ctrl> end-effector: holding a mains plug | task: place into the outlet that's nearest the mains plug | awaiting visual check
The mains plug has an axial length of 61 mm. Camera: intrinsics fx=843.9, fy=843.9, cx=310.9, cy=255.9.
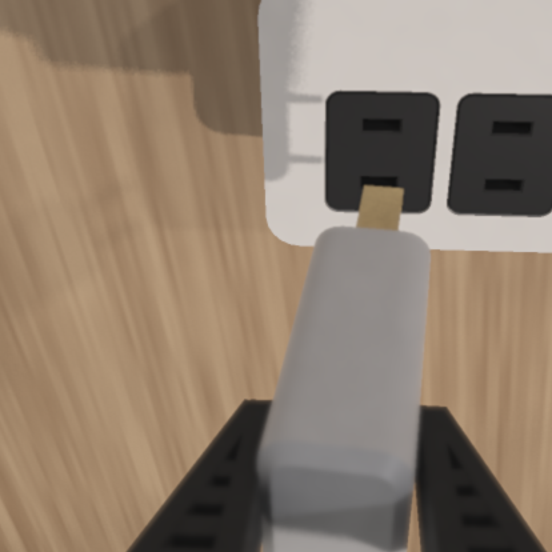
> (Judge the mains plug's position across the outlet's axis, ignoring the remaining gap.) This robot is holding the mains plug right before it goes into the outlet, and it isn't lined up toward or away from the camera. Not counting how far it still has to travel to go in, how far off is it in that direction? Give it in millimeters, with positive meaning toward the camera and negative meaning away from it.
+3.4 mm
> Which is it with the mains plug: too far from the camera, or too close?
Too close to the camera, 3.4 mm.
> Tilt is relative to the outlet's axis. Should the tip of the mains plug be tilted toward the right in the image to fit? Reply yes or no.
no
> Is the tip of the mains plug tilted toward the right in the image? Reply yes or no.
yes
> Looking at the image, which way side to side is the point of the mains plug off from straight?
Right
